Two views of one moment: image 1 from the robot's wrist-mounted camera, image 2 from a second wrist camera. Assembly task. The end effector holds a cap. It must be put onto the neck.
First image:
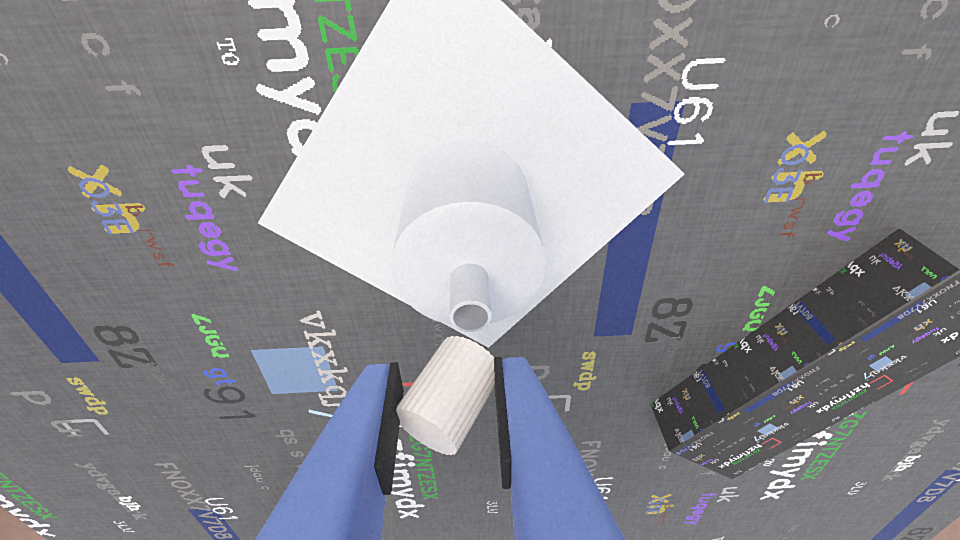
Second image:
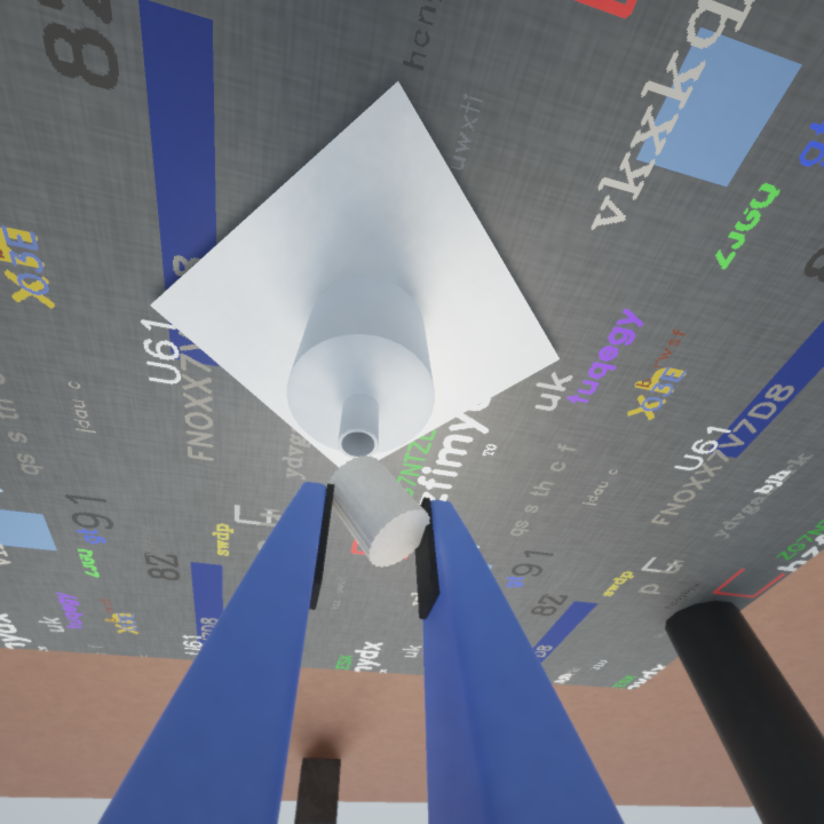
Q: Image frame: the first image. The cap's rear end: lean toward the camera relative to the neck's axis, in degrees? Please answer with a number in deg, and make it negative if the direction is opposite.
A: -10
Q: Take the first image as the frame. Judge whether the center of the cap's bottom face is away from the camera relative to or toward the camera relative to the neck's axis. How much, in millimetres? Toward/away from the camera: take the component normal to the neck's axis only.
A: Away, 0.3 mm
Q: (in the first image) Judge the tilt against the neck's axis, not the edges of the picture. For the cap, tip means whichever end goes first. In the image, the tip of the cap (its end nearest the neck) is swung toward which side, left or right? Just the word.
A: right
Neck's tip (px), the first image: (470, 317)
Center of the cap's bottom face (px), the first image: (471, 358)
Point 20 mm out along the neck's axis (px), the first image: (472, 384)
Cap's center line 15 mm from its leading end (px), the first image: (434, 416)
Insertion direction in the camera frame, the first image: [-0.03, -0.60, 0.80]
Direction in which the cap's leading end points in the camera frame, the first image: [0.48, -0.65, 0.60]
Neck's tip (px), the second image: (358, 444)
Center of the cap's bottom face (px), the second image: (355, 481)
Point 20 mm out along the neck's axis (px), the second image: (352, 507)
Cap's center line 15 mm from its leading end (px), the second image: (390, 526)
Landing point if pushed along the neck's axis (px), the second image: (358, 443)
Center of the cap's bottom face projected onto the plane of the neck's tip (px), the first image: (470, 318)
